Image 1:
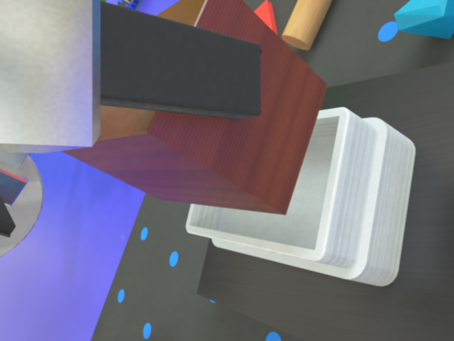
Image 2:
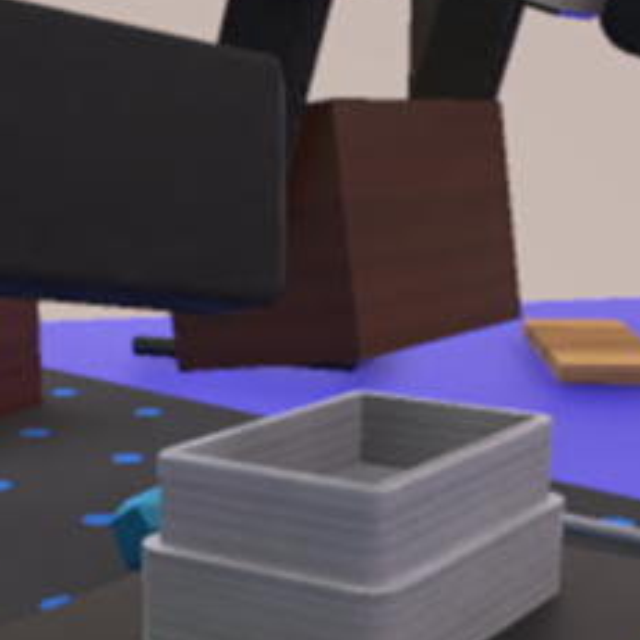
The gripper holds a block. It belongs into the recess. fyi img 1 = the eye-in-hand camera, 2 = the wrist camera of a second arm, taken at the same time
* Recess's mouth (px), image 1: (252, 179)
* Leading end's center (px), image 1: (232, 151)
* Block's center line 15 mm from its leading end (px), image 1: (178, 116)
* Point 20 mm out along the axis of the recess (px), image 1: (184, 153)
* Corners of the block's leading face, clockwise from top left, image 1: (198, 112), (328, 85), (286, 215), (161, 200)
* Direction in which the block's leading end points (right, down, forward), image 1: [0.70, 0.43, 0.56]
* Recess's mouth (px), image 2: (366, 432)
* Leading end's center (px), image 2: (359, 344)
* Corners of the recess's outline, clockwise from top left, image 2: (174, 451), (361, 393), (538, 416), (373, 484)
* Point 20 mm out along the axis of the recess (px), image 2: (370, 272)
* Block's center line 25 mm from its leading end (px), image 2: (336, 143)
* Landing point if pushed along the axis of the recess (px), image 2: (357, 424)
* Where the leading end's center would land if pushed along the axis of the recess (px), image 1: (265, 165)
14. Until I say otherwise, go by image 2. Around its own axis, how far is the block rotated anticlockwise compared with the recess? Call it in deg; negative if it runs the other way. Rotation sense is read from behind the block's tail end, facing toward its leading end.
0
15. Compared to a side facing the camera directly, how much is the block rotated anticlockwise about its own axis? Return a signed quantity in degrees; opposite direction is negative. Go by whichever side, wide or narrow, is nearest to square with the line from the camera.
-31
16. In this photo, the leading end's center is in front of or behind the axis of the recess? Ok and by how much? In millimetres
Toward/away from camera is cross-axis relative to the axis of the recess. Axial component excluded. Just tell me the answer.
Behind, 4.6 mm
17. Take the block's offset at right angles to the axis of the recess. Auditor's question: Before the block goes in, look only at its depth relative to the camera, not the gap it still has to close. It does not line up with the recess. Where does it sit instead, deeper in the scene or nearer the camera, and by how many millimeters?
Deeper in the scene, 4.6 mm
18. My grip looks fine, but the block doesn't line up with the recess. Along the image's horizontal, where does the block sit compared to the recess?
To the left of it.
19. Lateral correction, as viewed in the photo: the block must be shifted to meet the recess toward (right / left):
Right
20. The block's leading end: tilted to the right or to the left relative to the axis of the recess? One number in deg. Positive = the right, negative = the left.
+8
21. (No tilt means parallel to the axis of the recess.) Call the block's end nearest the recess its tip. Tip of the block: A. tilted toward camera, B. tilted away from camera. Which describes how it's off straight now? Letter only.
A
